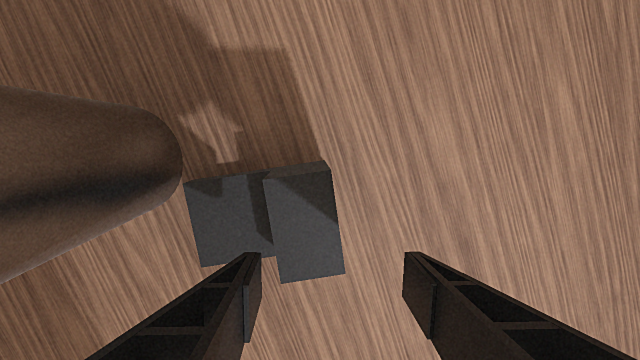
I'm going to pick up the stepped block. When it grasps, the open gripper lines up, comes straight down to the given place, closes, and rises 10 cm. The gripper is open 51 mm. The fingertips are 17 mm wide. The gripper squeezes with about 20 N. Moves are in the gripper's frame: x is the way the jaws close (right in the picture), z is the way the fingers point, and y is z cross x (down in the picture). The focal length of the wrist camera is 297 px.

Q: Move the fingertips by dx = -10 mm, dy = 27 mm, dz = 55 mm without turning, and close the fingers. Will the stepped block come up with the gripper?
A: No.

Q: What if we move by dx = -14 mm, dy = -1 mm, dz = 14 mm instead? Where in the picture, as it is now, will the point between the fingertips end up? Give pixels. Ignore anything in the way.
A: (296, 256)

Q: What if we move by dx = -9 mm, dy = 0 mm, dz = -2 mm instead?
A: (309, 276)

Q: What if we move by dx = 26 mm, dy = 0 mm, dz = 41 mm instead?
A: (377, 236)
